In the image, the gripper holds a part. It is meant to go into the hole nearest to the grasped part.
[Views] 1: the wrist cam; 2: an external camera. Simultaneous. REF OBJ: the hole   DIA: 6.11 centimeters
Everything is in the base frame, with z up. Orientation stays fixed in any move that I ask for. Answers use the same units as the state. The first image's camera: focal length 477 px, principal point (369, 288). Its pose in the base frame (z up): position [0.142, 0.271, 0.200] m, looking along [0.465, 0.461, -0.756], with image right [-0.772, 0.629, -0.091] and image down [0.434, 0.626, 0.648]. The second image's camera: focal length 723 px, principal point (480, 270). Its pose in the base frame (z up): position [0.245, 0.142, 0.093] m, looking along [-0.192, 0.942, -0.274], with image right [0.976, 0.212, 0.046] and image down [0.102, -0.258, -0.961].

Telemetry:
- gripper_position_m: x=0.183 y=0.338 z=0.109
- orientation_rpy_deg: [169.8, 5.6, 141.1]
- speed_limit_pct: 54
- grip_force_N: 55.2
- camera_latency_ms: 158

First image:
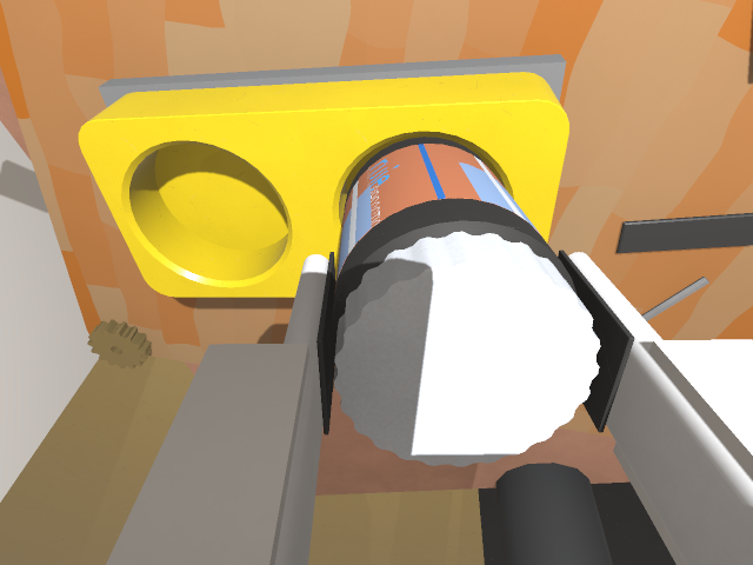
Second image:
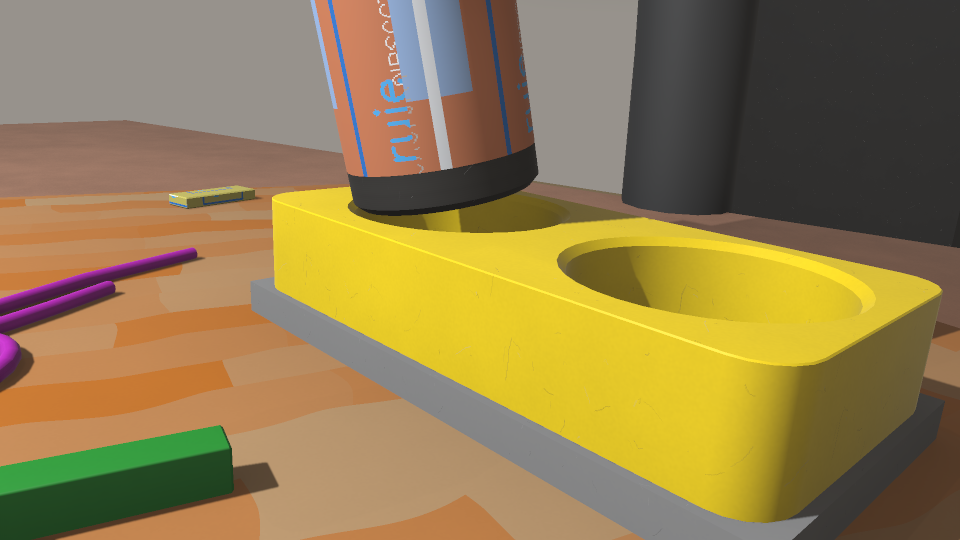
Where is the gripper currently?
x=0.183 y=0.338 z=0.109

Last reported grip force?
55.2 N
